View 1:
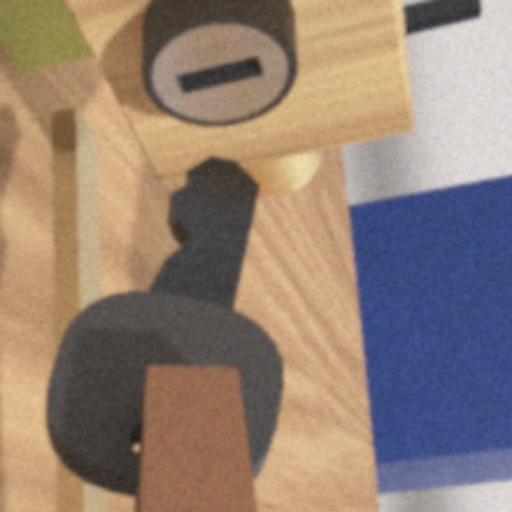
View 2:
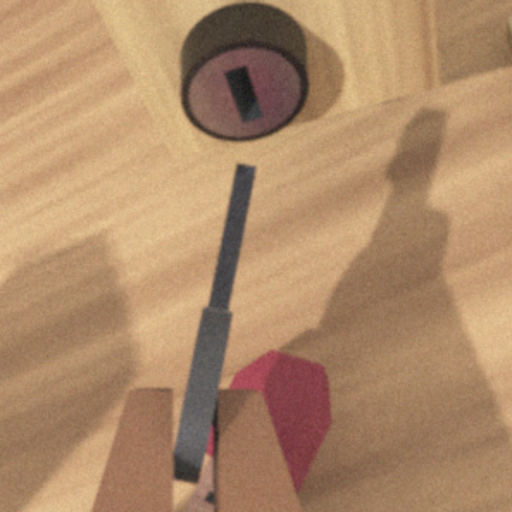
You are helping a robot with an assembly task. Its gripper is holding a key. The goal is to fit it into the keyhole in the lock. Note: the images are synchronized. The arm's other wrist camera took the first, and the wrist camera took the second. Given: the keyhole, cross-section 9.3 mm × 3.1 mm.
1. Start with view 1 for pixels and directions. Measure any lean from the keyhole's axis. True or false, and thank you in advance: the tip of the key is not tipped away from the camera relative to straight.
False
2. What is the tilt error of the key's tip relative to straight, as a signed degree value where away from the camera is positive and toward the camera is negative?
+13°
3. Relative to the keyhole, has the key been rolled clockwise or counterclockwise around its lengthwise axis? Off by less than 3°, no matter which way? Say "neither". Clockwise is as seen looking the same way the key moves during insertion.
clockwise
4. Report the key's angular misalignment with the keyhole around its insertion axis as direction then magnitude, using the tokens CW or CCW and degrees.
CW 22
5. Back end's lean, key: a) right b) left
b
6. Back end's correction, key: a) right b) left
a
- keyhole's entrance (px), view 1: [219, 75]
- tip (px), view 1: [221, 167]
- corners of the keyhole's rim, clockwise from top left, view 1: [174, 75], [258, 55], [264, 74], [182, 93]
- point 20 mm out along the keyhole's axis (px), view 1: [223, 230]
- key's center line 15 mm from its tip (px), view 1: [196, 270]
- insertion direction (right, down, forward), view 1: [0.01, -0.94, 0.34]
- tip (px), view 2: [245, 170]
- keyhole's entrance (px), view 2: [244, 95]
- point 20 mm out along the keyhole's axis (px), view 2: [249, 219]
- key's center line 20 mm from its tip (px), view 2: [216, 317]
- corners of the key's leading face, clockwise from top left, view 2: [237, 162], [256, 166], [254, 177], [235, 173]
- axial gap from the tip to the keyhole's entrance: 12.3 mm
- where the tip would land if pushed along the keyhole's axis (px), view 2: [242, 95]
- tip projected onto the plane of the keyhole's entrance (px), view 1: [219, 73]
